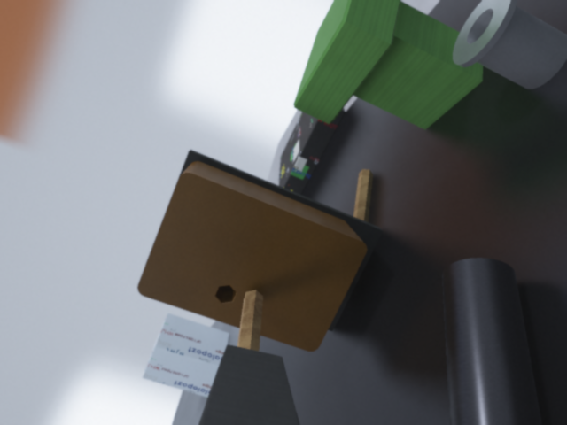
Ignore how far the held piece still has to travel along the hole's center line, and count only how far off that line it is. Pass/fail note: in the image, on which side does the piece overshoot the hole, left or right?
Right
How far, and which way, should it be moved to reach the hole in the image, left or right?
10.9 mm left
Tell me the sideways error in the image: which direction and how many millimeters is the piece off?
Right, 10.9 mm
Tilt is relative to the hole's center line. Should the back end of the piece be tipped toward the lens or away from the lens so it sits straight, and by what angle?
Toward the lens, 11°
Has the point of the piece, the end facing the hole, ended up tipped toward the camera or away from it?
Toward the camera
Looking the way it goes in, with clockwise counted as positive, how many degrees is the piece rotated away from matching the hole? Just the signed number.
-8
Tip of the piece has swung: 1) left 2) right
2
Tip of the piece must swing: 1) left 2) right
1
